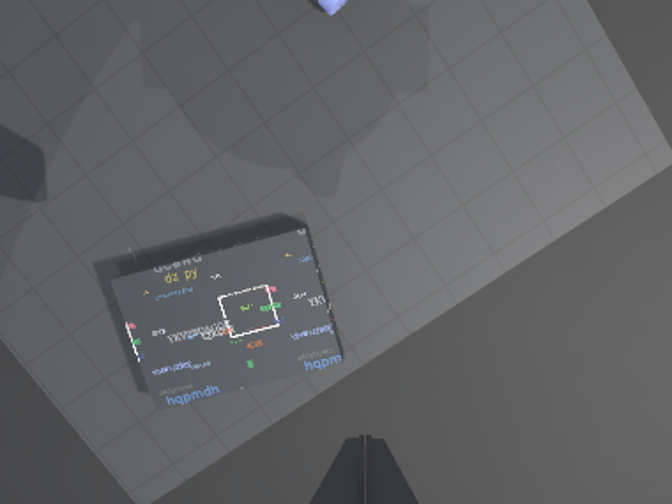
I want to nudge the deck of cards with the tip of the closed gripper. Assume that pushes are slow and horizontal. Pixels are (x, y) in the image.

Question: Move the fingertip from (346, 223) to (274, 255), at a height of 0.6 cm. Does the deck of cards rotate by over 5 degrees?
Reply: Yes
